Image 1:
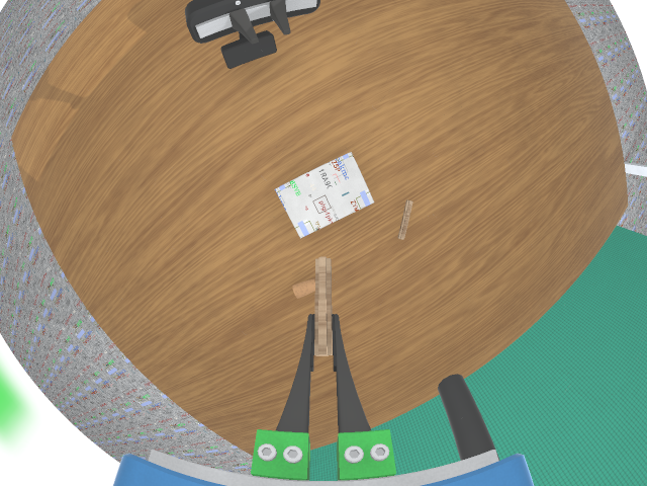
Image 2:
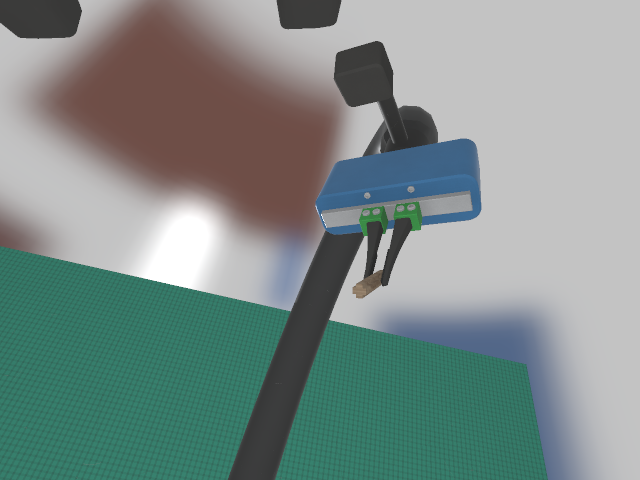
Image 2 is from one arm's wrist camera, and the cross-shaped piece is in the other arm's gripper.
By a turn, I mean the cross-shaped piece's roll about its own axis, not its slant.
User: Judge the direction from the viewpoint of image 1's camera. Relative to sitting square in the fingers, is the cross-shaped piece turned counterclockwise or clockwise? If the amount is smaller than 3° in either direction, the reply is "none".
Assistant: Counterclockwise
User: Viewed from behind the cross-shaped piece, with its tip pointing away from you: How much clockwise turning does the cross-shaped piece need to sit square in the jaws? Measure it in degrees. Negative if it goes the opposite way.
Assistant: +8
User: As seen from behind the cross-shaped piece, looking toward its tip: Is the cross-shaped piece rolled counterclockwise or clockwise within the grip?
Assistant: Counterclockwise
